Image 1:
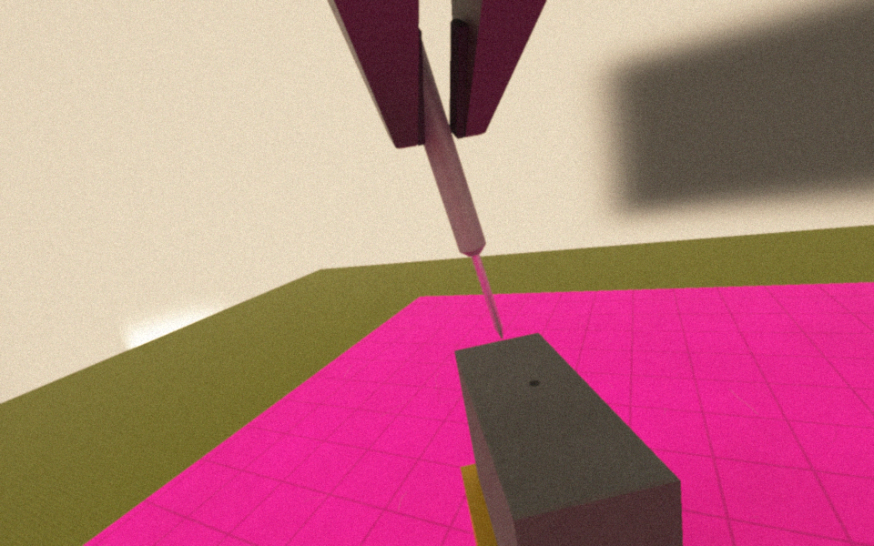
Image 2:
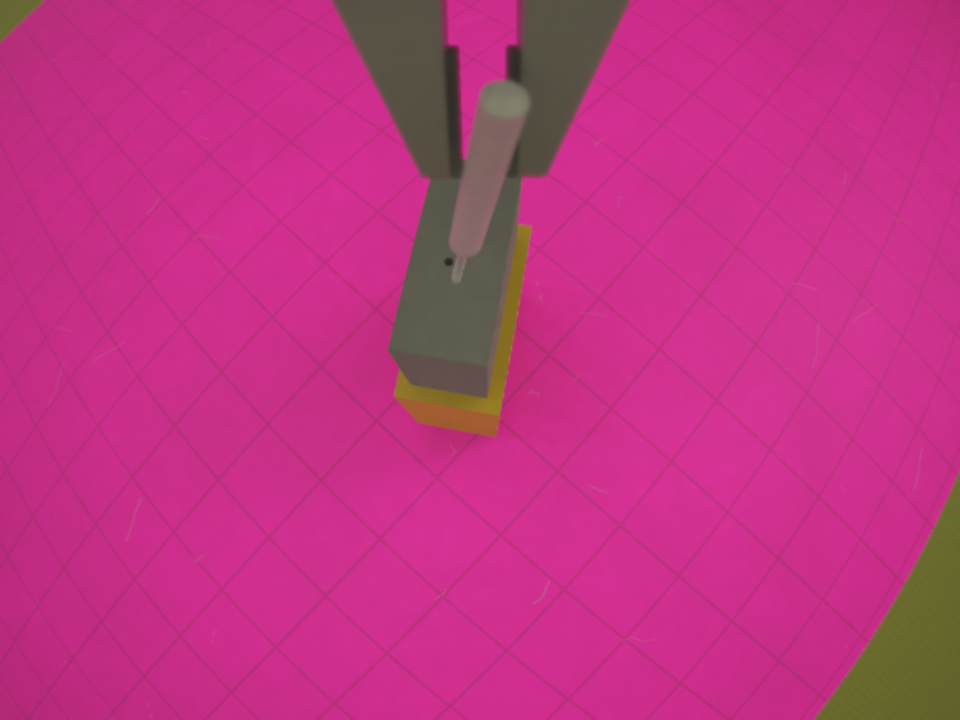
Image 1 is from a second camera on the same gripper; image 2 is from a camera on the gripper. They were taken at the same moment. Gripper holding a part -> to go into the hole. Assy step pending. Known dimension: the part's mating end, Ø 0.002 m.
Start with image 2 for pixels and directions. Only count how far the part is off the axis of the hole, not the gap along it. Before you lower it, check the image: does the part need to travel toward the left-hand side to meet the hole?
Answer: Yes
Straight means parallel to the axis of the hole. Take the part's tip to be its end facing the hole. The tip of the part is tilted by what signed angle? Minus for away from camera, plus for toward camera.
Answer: -3°
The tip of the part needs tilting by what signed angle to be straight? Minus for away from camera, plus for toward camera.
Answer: +3°
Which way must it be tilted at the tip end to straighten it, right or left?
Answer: right
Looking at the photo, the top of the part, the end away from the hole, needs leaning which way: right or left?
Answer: left
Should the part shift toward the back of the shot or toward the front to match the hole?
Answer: Toward the back
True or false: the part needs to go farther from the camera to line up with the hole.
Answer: True
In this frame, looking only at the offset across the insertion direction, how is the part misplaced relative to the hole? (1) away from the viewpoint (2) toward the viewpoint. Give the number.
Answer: 2
